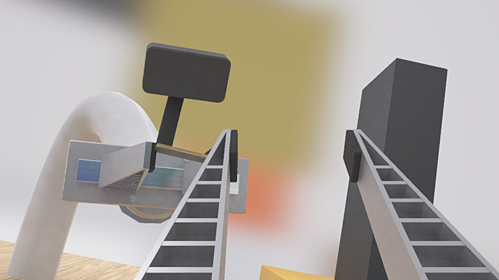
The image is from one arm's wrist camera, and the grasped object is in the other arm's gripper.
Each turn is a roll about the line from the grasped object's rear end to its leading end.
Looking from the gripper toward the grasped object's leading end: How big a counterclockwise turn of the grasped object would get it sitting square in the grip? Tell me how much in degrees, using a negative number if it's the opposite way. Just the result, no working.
-7.4
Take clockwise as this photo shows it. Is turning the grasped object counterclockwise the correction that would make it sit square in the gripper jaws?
yes
